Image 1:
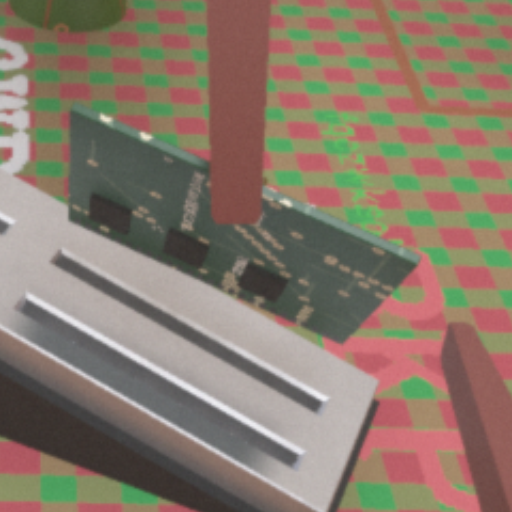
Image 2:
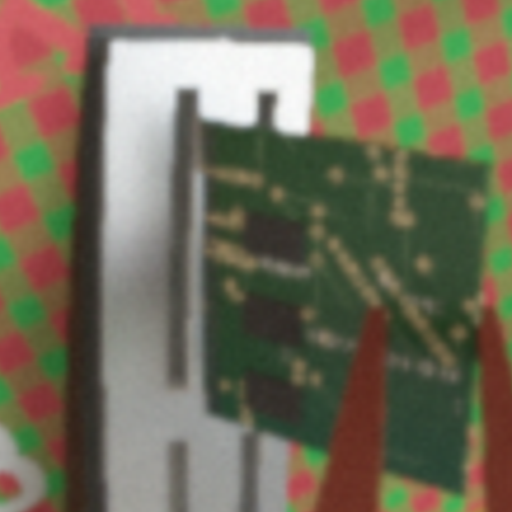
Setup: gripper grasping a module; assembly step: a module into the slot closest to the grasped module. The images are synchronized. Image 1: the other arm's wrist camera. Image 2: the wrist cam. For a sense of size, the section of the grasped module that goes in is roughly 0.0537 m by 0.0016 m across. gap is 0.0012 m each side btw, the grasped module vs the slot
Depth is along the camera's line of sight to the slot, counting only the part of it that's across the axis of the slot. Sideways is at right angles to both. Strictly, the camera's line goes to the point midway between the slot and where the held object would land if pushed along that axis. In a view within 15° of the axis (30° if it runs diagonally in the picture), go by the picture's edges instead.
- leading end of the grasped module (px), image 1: (205, 278)
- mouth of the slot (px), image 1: (188, 330)
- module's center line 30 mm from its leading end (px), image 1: (225, 228)
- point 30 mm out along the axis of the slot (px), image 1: (250, 215)
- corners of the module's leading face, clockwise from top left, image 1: (75, 215), (341, 336), (338, 344), (71, 222)
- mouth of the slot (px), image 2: (181, 243)
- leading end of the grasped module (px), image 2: (202, 271)
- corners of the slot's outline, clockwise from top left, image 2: (177, 88), (198, 89), (189, 387), (169, 389)
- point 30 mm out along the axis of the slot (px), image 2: (236, 289)
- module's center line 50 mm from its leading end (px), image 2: (465, 337)
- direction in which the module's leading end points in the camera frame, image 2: [-0.88, -0.20, 0.42]
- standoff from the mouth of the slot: 12.7 mm
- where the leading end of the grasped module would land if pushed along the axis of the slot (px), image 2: (181, 252)
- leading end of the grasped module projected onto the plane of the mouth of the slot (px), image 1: (180, 325)

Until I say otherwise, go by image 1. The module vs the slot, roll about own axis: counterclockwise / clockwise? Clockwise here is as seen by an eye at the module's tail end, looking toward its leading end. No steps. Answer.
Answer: counterclockwise

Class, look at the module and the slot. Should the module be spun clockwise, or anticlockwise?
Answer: clockwise

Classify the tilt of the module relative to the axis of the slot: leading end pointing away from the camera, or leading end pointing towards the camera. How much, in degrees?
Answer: away, 33.4°

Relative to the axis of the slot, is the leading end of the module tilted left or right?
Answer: right

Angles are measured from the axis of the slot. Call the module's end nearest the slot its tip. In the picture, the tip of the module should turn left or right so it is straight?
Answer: left
